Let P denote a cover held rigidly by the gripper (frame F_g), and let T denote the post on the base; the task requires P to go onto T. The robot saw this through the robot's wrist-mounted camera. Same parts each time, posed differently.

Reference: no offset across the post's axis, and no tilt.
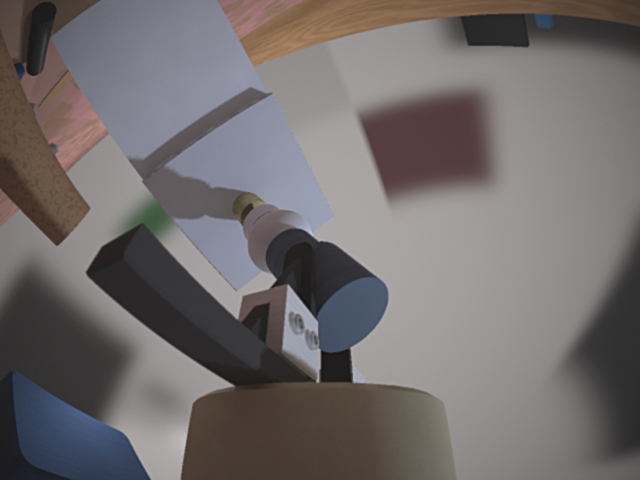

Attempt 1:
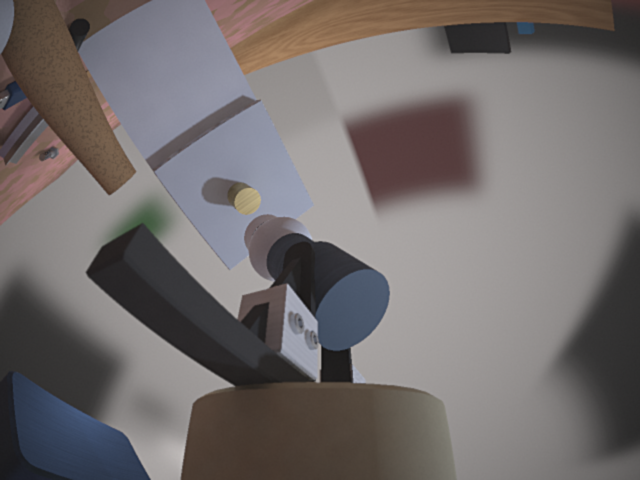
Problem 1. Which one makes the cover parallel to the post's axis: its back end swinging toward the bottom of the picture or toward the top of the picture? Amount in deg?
Down, 4 degrees
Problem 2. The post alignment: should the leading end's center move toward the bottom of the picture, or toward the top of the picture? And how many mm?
Up, 3.7 mm
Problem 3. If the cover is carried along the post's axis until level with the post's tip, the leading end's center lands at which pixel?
(237, 209)
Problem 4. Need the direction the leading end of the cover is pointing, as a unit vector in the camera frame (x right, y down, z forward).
[-0.50, -0.32, 0.80]

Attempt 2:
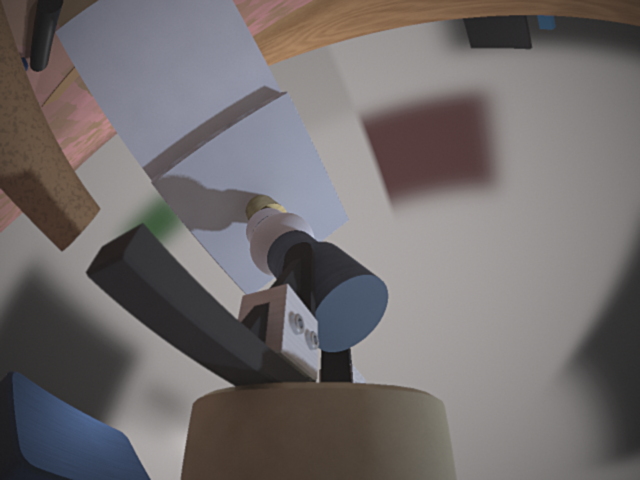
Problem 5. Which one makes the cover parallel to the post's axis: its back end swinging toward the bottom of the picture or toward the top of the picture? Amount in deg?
Down, 2 degrees
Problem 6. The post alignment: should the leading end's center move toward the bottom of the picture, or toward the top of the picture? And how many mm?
Up, 3.0 mm
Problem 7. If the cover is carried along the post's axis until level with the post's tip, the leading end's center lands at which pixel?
(265, 227)
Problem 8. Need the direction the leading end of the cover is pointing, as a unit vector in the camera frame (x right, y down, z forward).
[-0.48, -0.38, 0.79]

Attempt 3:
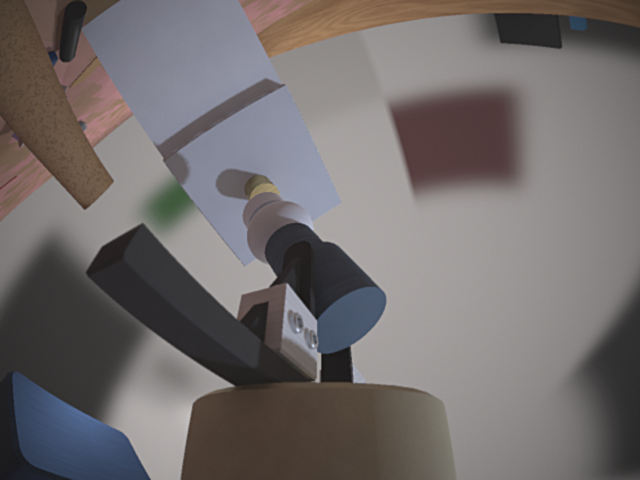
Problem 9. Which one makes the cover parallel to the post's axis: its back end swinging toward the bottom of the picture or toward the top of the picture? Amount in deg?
Up, 4 degrees
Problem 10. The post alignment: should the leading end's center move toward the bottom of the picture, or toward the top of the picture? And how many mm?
Down, 4.0 mm
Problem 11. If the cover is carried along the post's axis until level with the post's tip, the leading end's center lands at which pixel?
(252, 193)
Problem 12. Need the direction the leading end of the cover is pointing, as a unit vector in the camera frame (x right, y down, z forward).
[-0.48, -0.52, 0.71]

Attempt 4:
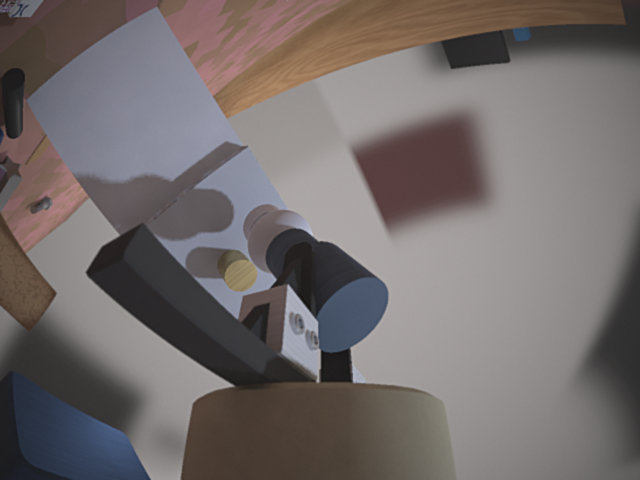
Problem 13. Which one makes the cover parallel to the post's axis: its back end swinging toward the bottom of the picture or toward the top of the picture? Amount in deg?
Up, 9 degrees
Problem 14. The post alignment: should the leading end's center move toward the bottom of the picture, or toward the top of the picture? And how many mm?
Down, 26.6 mm
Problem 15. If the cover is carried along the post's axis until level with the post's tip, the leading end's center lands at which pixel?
(262, 224)
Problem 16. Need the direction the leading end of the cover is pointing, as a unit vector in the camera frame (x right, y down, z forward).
[-0.50, -0.41, 0.76]

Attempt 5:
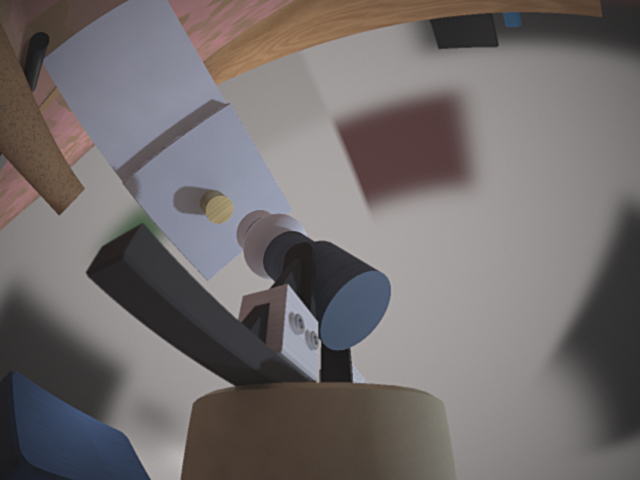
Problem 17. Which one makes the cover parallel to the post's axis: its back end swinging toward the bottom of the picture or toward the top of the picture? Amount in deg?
0 degrees
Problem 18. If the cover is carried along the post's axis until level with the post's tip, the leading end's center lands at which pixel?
(229, 208)
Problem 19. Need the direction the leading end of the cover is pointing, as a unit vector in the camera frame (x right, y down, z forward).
[-0.56, -0.35, 0.75]

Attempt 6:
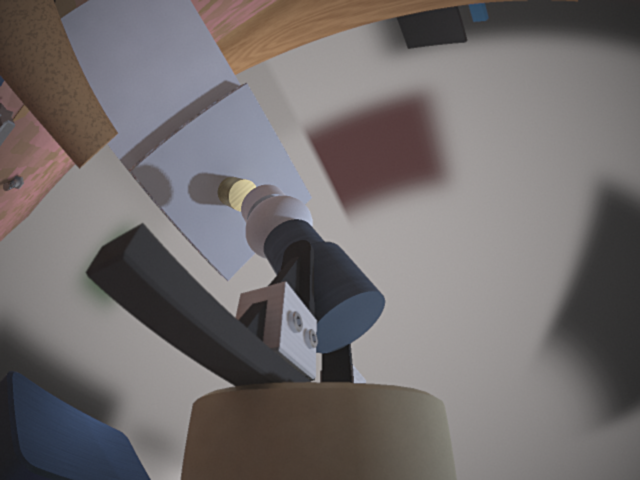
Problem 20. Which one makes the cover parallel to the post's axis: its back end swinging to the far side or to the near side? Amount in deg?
Far side, 1 degree
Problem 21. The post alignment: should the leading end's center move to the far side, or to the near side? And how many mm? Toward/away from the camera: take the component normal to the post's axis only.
Far side, 1.2 mm
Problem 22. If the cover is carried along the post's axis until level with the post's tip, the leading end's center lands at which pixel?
(241, 197)
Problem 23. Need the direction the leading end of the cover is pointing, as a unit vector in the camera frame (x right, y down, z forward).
[-0.48, -0.57, 0.67]

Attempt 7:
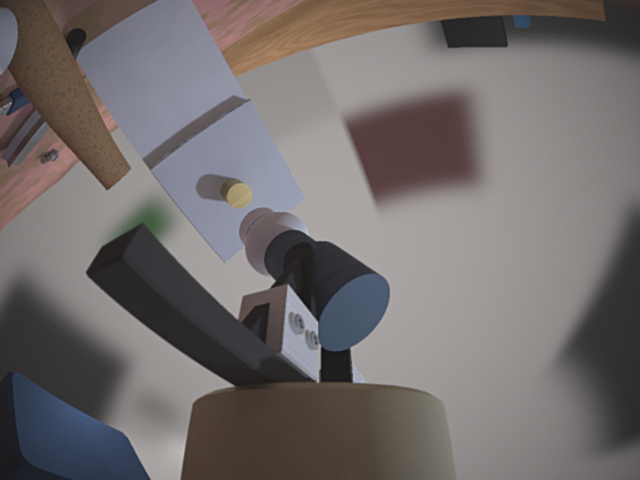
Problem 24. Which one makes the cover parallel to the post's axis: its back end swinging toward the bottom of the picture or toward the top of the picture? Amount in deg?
0 degrees
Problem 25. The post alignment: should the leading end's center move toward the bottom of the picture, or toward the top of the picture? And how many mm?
Up, 0.4 mm
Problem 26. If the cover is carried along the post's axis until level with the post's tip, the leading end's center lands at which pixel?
(228, 199)
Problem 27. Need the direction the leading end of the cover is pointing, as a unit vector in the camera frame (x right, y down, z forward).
[-0.54, -0.38, 0.75]
